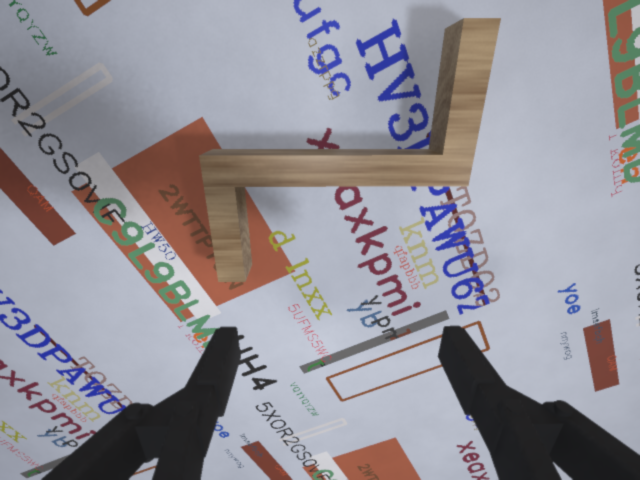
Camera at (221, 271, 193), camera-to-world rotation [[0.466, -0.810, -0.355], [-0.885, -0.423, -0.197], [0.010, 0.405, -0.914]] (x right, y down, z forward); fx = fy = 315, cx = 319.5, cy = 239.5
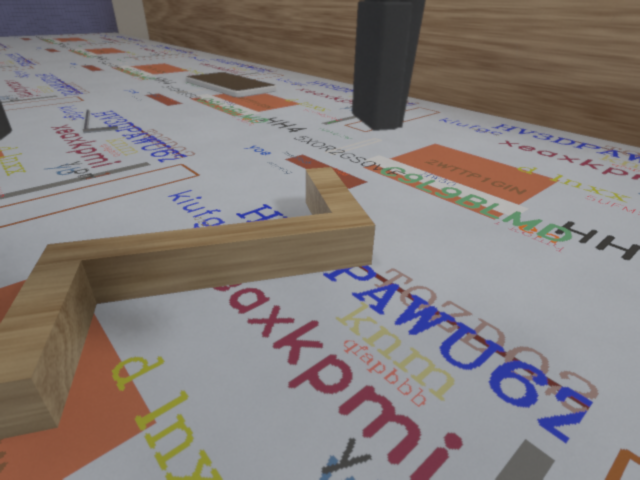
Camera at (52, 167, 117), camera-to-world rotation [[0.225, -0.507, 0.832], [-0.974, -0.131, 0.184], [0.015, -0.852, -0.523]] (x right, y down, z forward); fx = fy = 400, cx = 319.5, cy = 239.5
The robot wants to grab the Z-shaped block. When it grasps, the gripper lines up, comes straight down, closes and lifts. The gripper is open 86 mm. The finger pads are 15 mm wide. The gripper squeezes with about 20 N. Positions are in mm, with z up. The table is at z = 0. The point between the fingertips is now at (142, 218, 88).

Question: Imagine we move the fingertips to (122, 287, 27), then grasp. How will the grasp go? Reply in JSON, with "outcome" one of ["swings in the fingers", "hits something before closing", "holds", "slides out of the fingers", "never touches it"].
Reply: {"outcome": "never touches it"}
